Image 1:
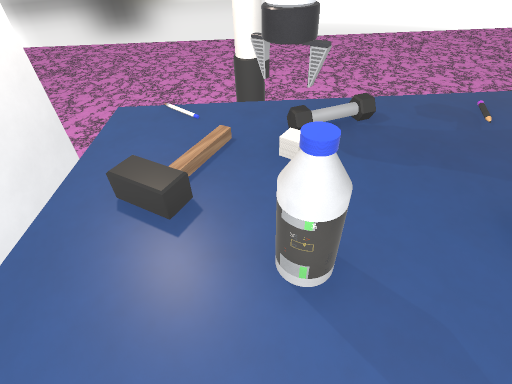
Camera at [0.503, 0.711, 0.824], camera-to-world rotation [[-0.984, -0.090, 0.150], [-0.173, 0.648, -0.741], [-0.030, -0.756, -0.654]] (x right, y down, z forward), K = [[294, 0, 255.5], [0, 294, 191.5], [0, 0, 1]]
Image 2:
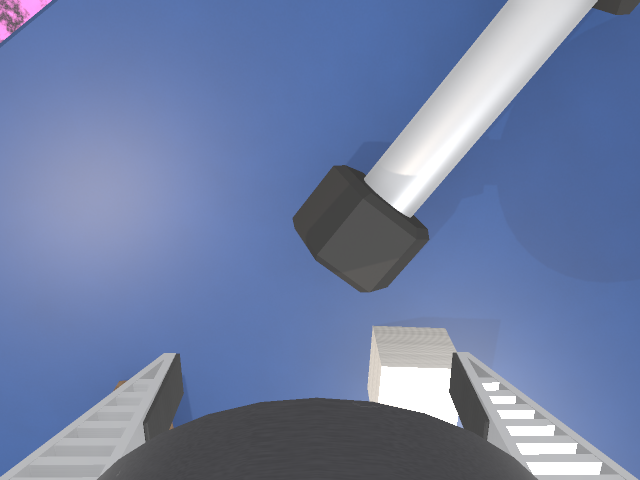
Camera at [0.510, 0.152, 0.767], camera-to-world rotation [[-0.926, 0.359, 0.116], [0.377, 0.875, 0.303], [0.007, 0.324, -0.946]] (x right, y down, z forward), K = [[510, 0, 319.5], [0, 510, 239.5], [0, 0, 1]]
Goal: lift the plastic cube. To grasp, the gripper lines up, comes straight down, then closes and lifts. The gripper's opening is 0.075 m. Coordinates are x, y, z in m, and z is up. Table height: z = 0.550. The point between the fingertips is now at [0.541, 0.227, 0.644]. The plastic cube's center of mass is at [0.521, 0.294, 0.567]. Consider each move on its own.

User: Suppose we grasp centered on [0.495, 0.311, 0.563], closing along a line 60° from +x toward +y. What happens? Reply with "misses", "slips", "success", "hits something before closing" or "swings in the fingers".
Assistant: misses

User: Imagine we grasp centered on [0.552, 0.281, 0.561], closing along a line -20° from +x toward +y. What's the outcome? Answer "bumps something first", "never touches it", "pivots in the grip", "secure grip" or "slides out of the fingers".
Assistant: bumps something first

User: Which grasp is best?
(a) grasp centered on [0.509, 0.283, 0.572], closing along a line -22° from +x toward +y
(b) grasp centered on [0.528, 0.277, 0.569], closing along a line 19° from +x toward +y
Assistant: (a)

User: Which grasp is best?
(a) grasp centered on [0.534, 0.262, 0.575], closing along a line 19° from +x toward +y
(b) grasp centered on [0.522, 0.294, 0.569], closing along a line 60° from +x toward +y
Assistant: (b)

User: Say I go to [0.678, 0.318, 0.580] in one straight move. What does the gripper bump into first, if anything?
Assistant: Nothing

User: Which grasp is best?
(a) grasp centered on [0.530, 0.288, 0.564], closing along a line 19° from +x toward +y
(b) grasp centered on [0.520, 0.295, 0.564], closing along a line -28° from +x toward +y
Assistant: (b)

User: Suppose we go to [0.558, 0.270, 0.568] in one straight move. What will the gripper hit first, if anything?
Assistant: The plastic cube

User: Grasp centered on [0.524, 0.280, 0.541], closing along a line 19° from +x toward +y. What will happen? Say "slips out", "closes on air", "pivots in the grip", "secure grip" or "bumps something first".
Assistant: bumps something first

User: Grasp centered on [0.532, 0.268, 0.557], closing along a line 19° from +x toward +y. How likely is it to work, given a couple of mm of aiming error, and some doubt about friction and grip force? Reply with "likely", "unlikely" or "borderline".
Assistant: unlikely

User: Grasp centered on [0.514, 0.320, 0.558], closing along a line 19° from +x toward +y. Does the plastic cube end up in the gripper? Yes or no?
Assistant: No

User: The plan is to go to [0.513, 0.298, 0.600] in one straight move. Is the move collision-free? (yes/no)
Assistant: yes
